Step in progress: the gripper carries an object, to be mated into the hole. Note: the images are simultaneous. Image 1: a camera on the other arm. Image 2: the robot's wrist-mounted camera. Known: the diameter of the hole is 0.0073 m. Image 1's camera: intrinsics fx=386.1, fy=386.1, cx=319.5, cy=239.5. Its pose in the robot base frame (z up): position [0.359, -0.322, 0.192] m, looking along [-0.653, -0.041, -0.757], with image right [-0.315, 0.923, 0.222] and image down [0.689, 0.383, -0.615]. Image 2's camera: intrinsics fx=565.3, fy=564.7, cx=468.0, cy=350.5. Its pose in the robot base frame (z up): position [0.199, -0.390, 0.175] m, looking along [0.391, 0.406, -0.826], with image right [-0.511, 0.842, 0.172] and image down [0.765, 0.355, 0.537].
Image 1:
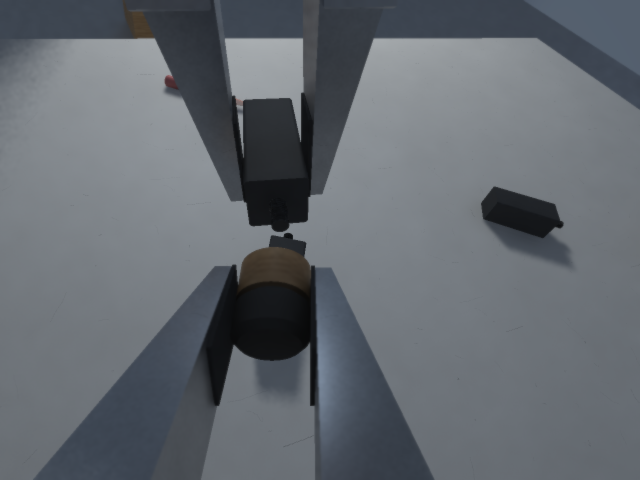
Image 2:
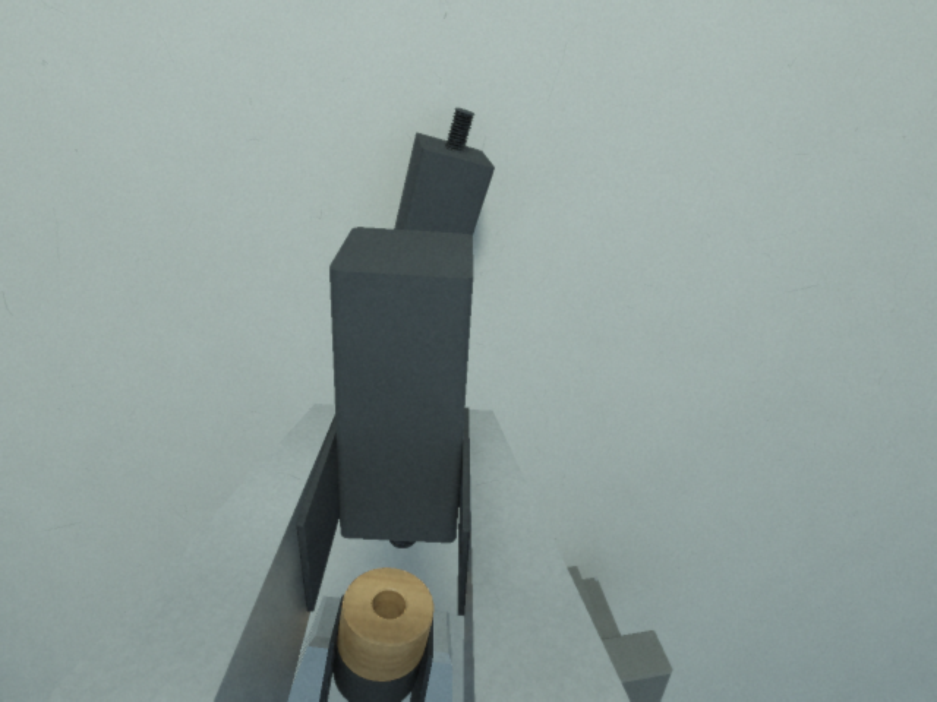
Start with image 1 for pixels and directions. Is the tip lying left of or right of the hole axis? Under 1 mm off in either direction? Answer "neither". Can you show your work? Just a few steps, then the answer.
Tip at (280, 226), hole at (276, 269)
Gap along the axis ≈ 18.3 mm
Pushed straight in, it lands at (276, 271)
Its miss has a component of 0.6 px right
Scale that way ≈ 3.5 px/mm
Offset = 0.6 / 3.5 = 0.2 mm
Answer: neither
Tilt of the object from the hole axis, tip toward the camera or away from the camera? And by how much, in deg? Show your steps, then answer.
Tip at (280, 226)
50 mm back along its center line: (270, 135)
If it were straight, that would be at (287, 140)
The difference has a component of 3.4 px toward the camera
At about 2.14 px/mm, that's 3.4 / 2.14 = 1.6 mm
Its back end leans asin(1.6 / 50) = 2° that way, so its tip points away from the camera
Answer: Away, 2 degrees
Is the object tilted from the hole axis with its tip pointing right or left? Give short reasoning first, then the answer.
Tip at (280, 226)
50 mm back along its center line: (270, 135)
If it were straight, that would be at (287, 140)
The difference has a component of 17.2 px left
At about 2.48 px/mm, that's 17.2 / 2.48 = 6.9 mm
Its back end leans asin(6.9 / 50) = 8° that way, so its tip points right
Answer: Right
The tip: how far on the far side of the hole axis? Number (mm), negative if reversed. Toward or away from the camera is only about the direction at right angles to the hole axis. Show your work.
Image 1: tip at (280, 226), hole at (276, 269)
Image 2: tip at (403, 538), hole at (389, 602)
Let g be the gap along the axis, d the offset away from image 1's camera, and s the offset to the right in image 1
s ≈ 0.2 mm
In image 1 it looks 13.7 mm out along the axis: 0.78 g - 0.63 d = 13.7
In image 2 it looks 12.2 mm out along the axis: 0.63 g + 0.77 d + 0.12 s = 12.2
Solving: g = 18.3 mm, d = 0.9 mm
Answer: +0.9
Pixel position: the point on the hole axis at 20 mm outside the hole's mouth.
(280, 220)
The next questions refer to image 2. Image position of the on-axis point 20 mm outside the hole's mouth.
(403, 535)
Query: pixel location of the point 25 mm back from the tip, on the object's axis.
(404, 440)
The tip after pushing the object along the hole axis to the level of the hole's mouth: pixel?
(390, 599)
